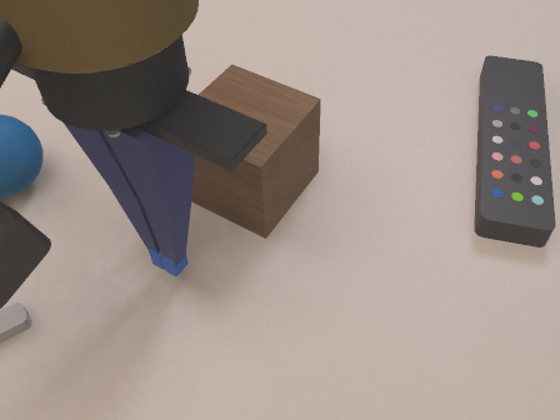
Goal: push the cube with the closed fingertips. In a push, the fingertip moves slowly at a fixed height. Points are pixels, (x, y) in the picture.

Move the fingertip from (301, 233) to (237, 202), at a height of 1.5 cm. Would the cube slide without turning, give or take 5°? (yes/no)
no
